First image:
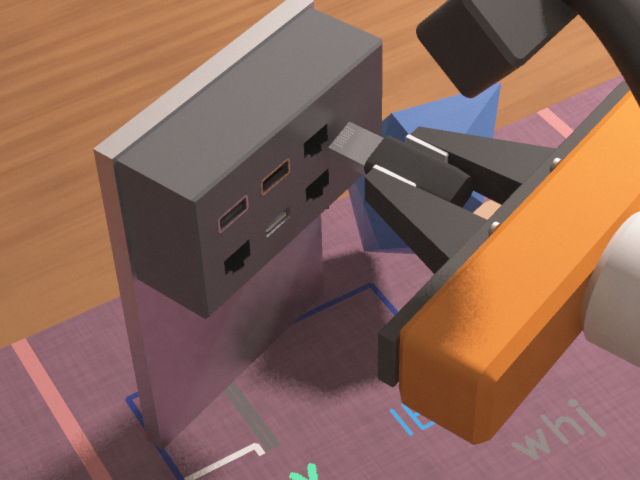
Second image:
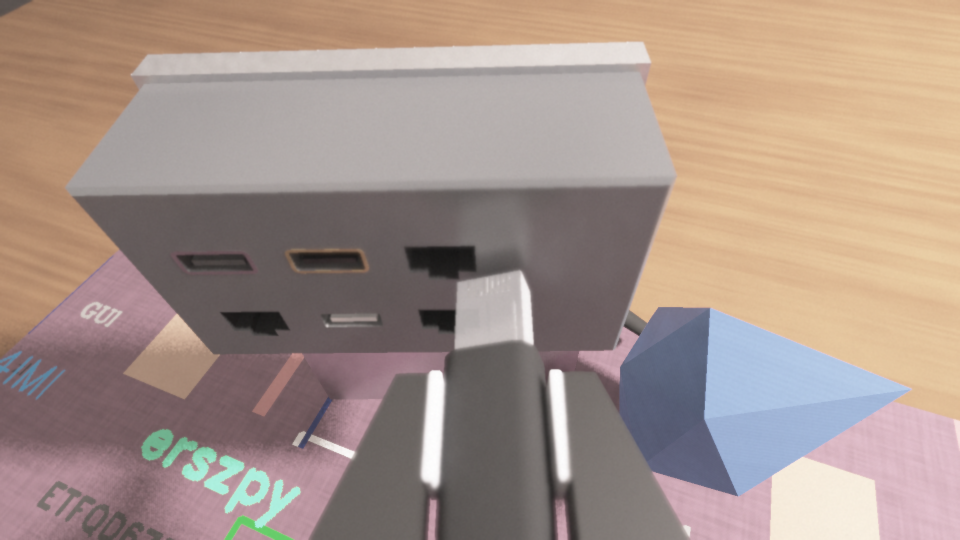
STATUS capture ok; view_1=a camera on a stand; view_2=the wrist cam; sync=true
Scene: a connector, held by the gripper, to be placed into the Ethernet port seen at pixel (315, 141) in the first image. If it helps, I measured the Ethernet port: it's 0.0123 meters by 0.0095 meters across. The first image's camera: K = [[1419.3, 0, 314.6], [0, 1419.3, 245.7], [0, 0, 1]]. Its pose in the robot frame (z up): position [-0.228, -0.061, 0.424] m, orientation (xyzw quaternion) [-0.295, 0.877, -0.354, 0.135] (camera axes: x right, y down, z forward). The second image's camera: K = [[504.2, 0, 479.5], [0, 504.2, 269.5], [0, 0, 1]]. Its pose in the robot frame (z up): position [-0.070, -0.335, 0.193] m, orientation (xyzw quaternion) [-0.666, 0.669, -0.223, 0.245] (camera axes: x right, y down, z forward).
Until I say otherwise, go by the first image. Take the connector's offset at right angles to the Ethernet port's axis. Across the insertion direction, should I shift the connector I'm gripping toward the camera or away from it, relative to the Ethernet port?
I should shift it toward the camera.
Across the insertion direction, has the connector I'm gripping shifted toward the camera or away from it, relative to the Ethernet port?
It has shifted away from the camera.
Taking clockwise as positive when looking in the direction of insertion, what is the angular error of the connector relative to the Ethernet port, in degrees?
-16°
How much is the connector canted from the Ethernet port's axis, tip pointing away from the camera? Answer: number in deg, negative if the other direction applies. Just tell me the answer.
0
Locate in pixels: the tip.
(340, 140)
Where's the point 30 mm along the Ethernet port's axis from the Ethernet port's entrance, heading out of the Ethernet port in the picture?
(392, 179)
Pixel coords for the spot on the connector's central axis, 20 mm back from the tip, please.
(390, 164)
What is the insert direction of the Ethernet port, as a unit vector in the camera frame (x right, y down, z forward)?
[-0.79, -0.42, 0.45]
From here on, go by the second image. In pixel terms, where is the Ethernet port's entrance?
(441, 259)
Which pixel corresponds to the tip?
(493, 286)
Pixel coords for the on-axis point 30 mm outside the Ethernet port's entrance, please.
(429, 423)
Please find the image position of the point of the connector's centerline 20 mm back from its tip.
(495, 388)
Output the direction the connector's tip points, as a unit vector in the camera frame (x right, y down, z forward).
[0.01, -0.78, 0.62]
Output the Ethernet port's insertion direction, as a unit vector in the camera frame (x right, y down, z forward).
[0.01, -0.78, 0.62]
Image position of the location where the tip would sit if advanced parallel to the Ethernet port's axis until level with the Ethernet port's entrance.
(493, 274)
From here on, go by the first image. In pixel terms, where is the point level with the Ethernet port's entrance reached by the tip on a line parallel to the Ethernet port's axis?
(333, 137)
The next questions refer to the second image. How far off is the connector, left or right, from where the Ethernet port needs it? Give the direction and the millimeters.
10 mm right
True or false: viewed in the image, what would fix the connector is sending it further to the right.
False
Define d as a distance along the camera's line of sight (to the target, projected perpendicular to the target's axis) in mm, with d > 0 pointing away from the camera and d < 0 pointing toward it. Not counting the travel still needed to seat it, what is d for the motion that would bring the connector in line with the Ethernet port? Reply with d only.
-4
